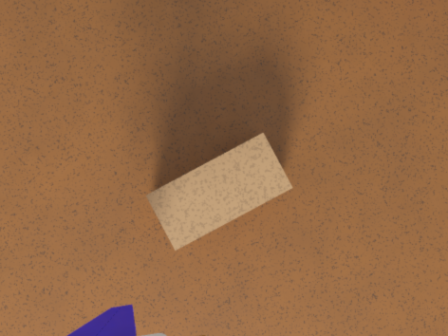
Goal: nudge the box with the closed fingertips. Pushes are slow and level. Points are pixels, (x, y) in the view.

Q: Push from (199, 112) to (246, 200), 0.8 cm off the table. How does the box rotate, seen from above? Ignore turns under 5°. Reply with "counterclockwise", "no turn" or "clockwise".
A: clockwise
